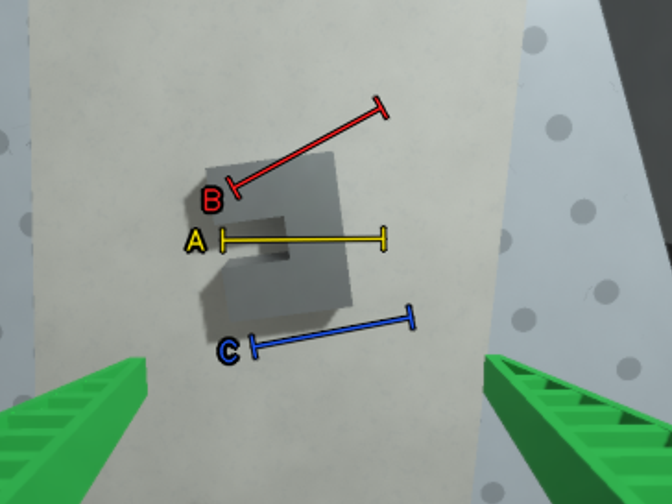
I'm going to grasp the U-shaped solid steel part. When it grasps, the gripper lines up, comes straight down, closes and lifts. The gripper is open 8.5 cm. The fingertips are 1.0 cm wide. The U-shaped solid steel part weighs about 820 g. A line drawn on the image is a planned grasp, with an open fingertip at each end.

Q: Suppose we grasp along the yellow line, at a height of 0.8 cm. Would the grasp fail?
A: No.
